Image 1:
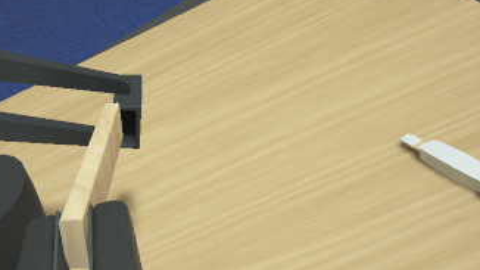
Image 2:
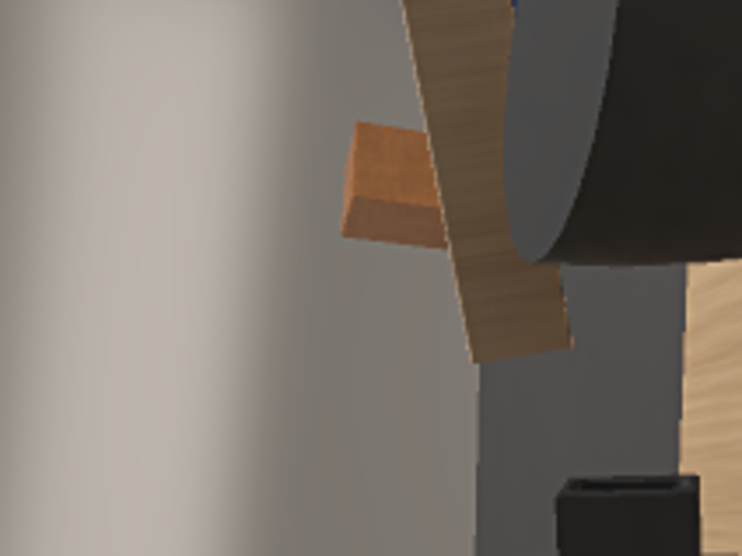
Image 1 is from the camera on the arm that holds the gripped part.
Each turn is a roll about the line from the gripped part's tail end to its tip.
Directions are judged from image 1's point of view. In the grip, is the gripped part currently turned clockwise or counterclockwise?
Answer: Clockwise
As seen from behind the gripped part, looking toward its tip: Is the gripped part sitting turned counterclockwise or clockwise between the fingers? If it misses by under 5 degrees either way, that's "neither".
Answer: Clockwise
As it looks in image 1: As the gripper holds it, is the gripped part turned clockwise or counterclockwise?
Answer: Clockwise
